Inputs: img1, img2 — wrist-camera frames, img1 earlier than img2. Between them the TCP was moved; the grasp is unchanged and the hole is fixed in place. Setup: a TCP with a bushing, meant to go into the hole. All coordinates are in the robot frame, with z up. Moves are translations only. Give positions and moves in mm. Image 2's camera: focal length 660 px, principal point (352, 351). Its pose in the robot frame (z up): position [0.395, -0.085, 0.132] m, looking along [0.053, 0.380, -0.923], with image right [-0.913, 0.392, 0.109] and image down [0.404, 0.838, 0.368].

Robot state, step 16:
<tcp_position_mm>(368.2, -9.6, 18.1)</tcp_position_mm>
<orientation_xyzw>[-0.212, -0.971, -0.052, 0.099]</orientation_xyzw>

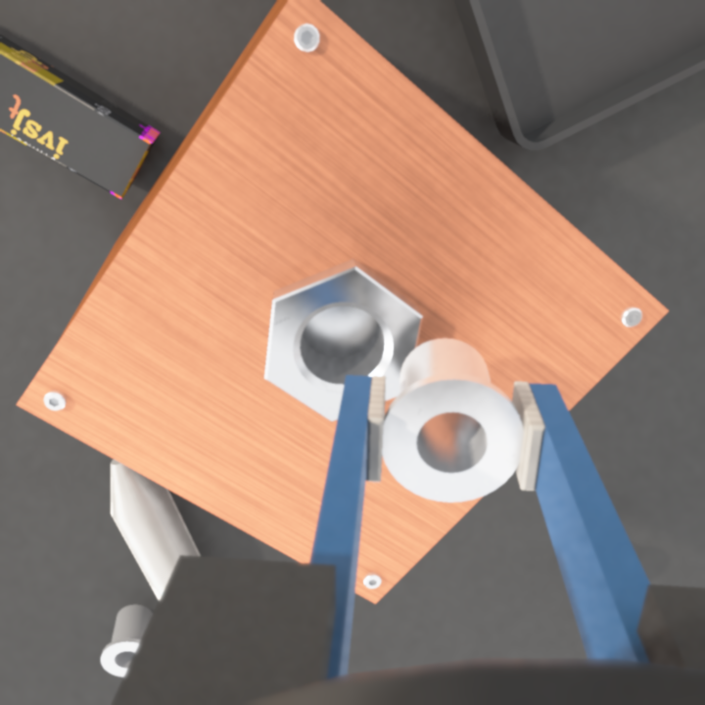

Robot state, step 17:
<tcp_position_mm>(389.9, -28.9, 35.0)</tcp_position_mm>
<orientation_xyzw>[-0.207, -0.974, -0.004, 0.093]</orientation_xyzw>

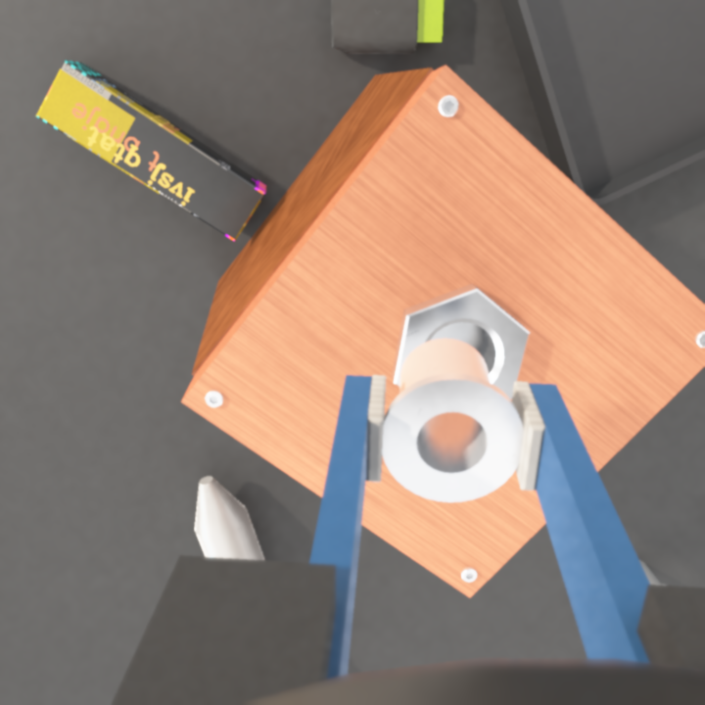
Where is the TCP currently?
(389.9, -28.9, 35.0)
